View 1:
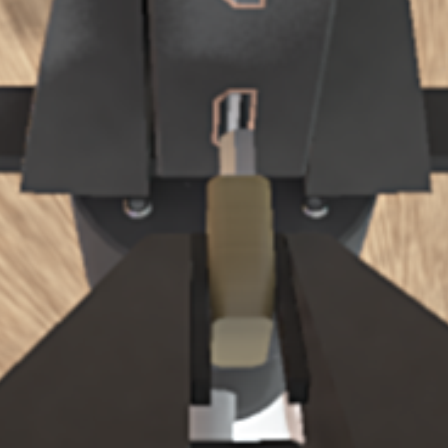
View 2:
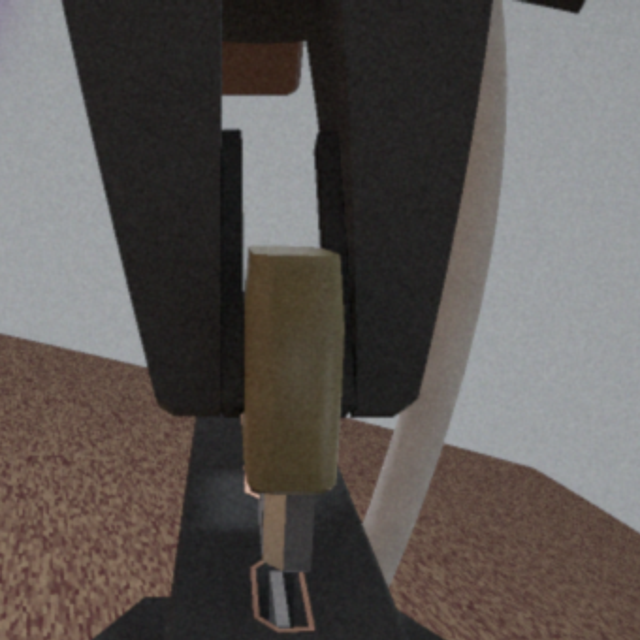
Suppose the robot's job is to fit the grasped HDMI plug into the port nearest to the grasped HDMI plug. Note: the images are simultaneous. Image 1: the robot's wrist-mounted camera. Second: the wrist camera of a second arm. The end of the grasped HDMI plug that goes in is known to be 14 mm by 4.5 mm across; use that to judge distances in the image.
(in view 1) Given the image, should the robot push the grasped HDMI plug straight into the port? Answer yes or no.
Yes. It's lined up and straight, so slide it straight in.
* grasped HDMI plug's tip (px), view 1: (234, 156)
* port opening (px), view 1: (233, 121)
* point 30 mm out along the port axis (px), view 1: (239, 301)
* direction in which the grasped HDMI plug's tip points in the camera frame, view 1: [-0.01, -0.74, 0.68]
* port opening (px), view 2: (279, 591)
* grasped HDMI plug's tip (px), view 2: (281, 539)
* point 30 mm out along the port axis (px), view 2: (288, 313)
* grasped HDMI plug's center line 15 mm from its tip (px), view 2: (286, 402)
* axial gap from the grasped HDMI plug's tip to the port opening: 6.4 mm
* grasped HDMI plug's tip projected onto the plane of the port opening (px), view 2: (279, 591)
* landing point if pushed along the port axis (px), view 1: (233, 121)
